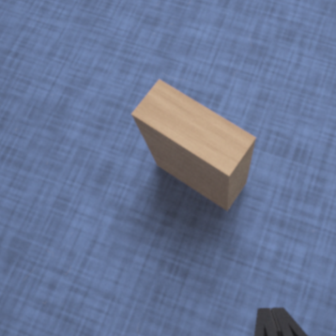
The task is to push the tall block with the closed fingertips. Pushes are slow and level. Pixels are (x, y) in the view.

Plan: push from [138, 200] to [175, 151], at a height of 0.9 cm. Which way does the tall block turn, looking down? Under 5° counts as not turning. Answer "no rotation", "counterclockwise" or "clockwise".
clockwise

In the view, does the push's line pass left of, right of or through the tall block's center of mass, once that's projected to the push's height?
Left of it

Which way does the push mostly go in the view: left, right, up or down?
up
